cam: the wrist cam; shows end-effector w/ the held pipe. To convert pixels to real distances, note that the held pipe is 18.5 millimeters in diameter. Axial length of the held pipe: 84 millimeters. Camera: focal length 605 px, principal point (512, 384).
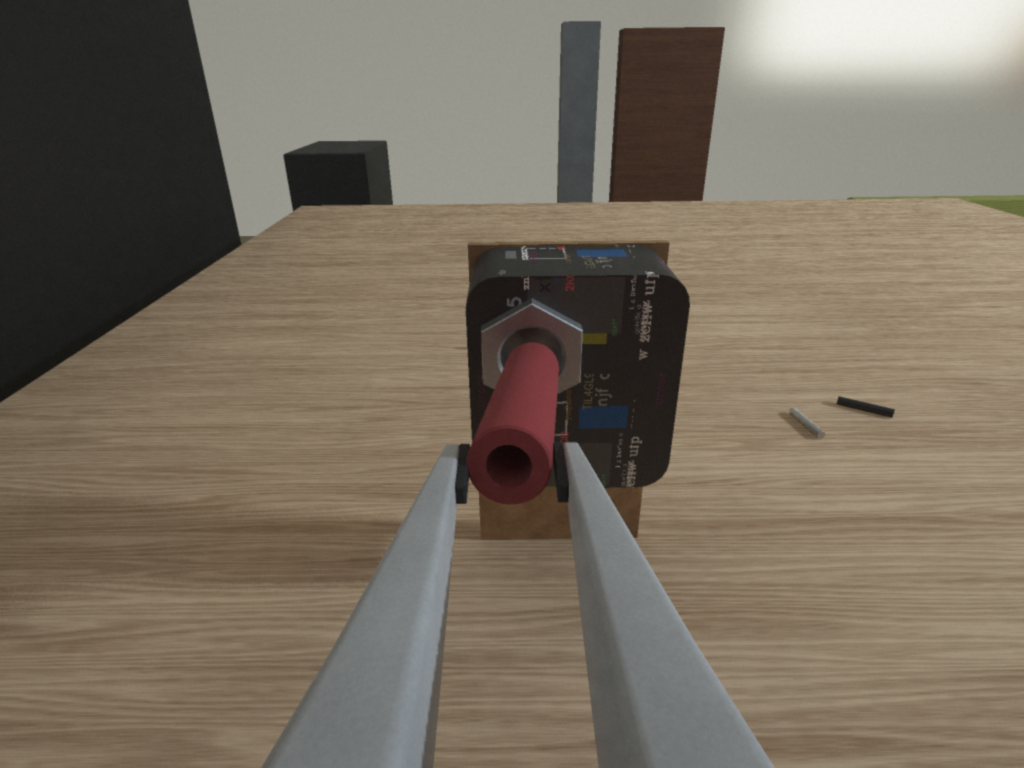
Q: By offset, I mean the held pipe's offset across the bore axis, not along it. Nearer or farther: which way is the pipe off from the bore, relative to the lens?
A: Farther

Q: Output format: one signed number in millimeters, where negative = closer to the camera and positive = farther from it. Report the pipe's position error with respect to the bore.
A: 2

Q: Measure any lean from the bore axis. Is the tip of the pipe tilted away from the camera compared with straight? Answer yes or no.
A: yes

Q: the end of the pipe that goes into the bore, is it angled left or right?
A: right
